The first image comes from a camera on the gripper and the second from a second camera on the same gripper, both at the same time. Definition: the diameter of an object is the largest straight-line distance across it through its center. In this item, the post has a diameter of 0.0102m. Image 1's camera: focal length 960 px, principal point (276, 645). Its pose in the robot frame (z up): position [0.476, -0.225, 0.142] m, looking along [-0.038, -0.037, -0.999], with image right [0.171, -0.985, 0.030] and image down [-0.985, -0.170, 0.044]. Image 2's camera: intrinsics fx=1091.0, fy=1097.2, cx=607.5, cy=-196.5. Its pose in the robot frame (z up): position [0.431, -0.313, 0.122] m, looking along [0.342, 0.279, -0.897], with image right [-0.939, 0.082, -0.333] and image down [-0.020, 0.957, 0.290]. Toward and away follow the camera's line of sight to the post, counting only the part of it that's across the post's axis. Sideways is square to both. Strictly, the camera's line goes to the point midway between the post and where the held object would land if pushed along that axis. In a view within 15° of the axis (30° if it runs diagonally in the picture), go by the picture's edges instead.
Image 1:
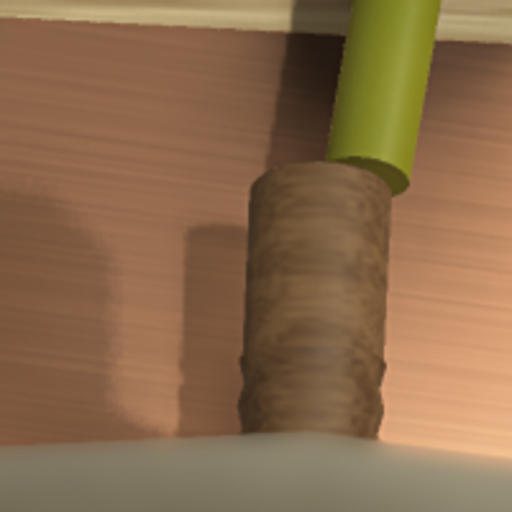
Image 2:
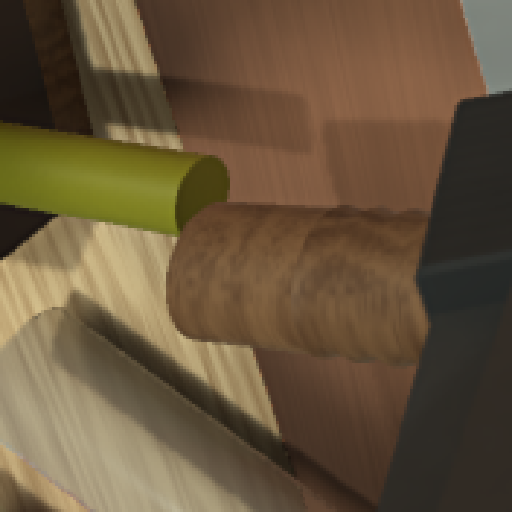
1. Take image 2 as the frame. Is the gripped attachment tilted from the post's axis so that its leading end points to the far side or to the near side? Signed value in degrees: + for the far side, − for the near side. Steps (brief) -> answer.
Leading end at (212, 269)
20 mm back along its center line: (346, 280)
If it were straight, that would be at (352, 298)
The difference has a component of 8.2 px to the near side
At about 4.34 px/mm, that's 8.2 / 4.34 = 1.9 mm
Its tail end leans asin(1.9 / 20) = 5° that way, so its leading end points to the far side
Final answer: 5

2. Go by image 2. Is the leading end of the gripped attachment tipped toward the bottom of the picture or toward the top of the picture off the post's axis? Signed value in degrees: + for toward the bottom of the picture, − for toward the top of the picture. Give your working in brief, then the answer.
Leading end at (212, 269)
20 mm back along its center line: (346, 280)
If it were straight, that would be at (352, 298)
The difference has a component of 16.5 px toward the top of the picture
At about 9.61 px/mm, that's 16.5 / 9.61 = 1.7 mm
Its tail end leans asin(1.7 / 20) = 5° that way, so its leading end points toward the bottom of the picture
Final answer: 5

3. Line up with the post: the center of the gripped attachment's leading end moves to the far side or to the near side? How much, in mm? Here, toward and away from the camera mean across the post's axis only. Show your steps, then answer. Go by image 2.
Image 2: leading end at (212, 269), post at (202, 197)
Image 1: leading end at (320, 193), post at (366, 178)
Let g be the gap along the axis, d the offset away from image 2's camera, and s the offset downward in image 2
s ≈ 7.9 mm
In image 2 it looks 3.4 mm out along the axis: 0.79 g + 0.61 d - 0.02 s = 3.4
In image 1 it looks -4.7 mm across the axis (right is positive): -0.72 d - 0.7 s = -4.7
Solving: g = 5.4 mm, d = -1.2 mm
Final answer: 1.2 mm to the far side
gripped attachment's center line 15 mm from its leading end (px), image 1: (314, 330)
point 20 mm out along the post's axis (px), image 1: (336, 348)
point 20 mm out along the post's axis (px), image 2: (336, 220)
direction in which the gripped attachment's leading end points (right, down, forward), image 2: [-0.92, 0.10, 0.38]
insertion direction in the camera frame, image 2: [-0.94, -0.02, 0.34]
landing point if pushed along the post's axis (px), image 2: (176, 262)
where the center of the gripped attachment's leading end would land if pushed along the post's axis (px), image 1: (328, 144)
